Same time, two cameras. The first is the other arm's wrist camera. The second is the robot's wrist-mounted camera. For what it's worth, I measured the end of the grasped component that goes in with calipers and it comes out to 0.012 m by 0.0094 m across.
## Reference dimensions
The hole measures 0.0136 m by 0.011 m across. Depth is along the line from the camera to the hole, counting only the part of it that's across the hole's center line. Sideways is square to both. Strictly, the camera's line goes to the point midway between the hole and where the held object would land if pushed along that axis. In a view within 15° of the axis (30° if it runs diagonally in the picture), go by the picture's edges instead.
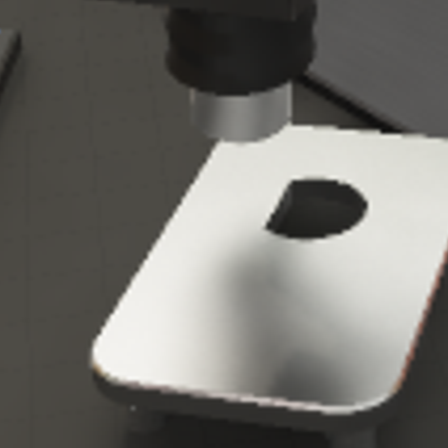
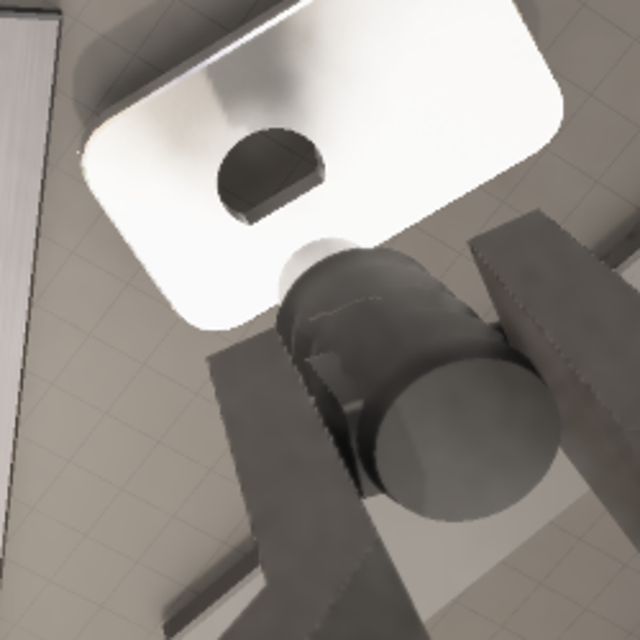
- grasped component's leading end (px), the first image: (240, 114)
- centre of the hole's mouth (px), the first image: (310, 208)
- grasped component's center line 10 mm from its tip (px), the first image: (240, 44)
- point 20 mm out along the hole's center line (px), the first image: (302, 61)
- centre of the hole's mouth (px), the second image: (271, 179)
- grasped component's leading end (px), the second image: (326, 285)
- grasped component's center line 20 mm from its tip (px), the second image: (403, 369)
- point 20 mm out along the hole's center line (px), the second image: (328, 266)
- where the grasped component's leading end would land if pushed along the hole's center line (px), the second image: (294, 234)
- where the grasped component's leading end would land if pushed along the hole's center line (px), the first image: (246, 195)

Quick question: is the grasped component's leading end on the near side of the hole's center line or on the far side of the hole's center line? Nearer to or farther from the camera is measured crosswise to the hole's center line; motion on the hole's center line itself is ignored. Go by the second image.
far side

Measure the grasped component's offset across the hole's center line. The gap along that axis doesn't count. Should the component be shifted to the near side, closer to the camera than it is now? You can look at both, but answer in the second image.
Yes

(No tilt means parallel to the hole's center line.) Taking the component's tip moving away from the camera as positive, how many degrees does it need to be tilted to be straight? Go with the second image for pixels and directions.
-6°

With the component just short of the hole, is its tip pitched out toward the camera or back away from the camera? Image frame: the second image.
Back away from the camera

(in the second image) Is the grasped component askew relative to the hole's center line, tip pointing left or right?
left

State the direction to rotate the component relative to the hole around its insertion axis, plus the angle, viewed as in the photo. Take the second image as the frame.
counterclockwise, 19°

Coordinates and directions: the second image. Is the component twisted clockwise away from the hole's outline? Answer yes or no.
Yes

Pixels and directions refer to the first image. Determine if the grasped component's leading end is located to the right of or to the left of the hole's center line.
left

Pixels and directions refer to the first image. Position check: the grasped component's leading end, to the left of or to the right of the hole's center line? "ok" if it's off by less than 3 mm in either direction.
left

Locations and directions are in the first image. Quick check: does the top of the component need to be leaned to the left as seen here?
Yes.

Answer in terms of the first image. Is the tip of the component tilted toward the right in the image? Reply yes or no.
no

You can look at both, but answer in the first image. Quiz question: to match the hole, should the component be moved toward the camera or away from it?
Toward it
